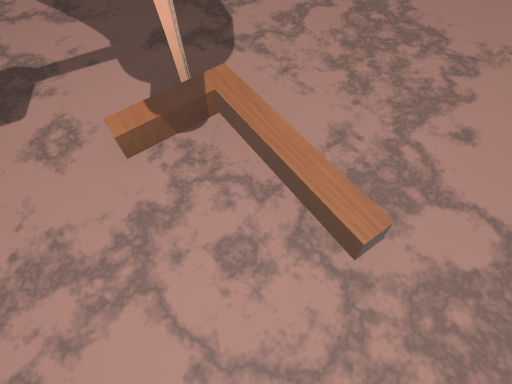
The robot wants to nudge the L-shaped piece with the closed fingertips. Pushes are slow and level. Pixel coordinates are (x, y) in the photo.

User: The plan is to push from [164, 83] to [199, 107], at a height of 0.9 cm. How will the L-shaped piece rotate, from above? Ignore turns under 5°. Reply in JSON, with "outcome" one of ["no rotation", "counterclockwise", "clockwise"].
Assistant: {"outcome": "no rotation"}
